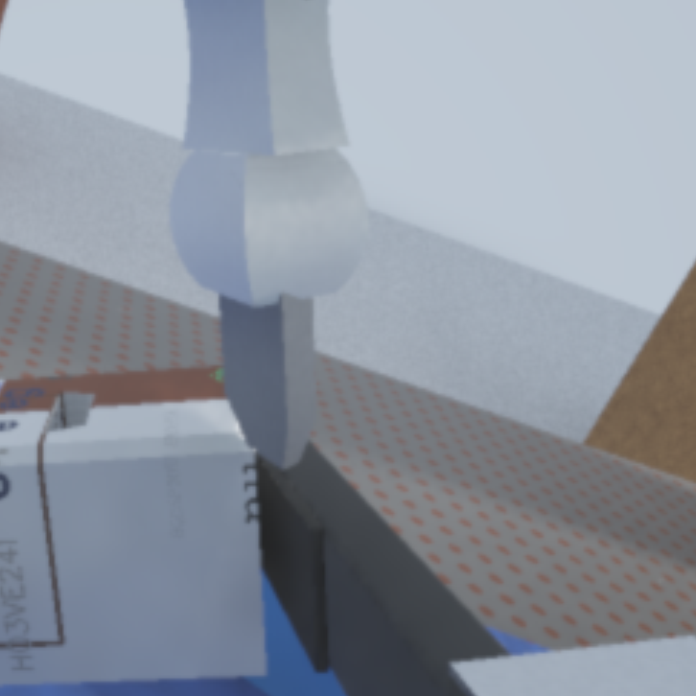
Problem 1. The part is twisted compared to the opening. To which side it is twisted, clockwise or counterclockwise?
Counterclockwise

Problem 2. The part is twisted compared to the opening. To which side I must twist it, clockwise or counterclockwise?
Clockwise

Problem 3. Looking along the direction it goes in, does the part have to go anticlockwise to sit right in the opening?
No

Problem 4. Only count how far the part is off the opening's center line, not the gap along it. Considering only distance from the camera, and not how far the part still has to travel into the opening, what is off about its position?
It is too close to the camera

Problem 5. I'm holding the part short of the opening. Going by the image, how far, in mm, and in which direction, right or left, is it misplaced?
19.7 mm, right

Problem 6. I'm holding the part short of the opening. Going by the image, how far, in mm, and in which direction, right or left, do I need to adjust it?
19.7 mm, left
